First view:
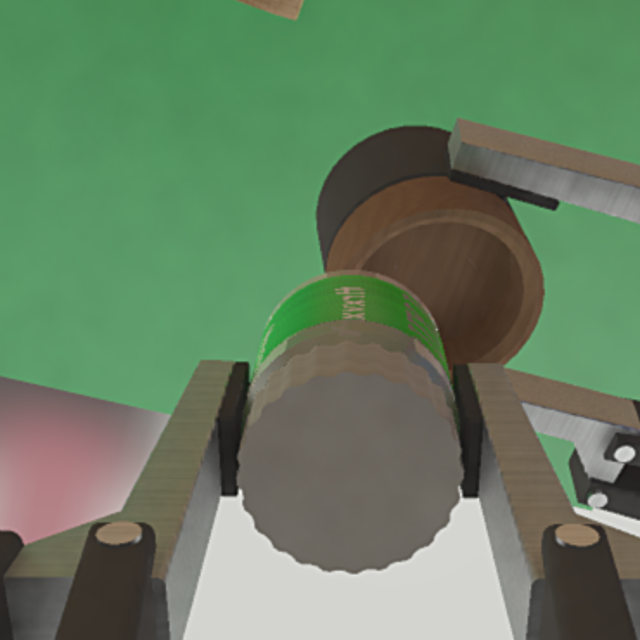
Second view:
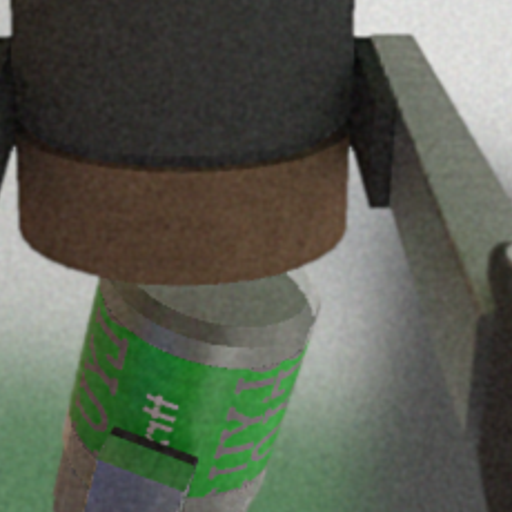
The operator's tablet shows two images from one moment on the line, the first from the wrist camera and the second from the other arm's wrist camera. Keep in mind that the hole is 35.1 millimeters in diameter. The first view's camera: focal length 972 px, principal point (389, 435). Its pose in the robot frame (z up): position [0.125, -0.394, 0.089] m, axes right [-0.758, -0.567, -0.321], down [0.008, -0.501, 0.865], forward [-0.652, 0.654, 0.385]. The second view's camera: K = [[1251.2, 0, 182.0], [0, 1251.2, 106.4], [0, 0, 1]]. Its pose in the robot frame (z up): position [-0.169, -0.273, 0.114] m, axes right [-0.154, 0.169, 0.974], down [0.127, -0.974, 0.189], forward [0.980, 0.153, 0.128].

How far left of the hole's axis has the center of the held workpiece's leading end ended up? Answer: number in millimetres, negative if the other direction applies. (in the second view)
-4.6
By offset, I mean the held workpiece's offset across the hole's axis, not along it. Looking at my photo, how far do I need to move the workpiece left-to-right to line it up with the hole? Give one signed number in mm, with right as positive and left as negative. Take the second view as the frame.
-4.6 mm
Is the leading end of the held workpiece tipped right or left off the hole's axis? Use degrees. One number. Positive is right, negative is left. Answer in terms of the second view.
13
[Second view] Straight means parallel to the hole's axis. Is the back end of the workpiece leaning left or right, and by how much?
Left, 13°
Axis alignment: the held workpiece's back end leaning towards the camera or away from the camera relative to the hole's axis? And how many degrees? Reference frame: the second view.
Away, 10 degrees
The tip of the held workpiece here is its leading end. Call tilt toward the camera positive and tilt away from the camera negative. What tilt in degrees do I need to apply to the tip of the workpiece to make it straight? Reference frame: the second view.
-10°
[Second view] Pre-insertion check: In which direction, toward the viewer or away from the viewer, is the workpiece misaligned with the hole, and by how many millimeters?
Away from the viewer, 18.4 mm
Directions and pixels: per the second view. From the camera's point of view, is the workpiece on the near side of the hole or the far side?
The far side.
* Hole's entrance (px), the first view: (439, 307)
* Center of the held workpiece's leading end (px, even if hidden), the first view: (351, 354)
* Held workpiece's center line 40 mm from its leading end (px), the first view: (350, 448)
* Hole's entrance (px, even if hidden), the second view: (182, 218)
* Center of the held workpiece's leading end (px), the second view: (215, 265)
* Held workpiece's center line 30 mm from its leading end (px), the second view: (171, 421)
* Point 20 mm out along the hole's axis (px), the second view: (182, 357)
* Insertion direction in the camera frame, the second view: [0.00, -0.96, -0.28]
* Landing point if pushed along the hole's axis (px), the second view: (216, 172)
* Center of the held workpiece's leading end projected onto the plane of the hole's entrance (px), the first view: (343, 311)
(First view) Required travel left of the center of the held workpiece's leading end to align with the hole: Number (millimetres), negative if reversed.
-18.4
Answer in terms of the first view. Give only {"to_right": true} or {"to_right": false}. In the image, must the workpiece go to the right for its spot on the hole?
{"to_right": true}
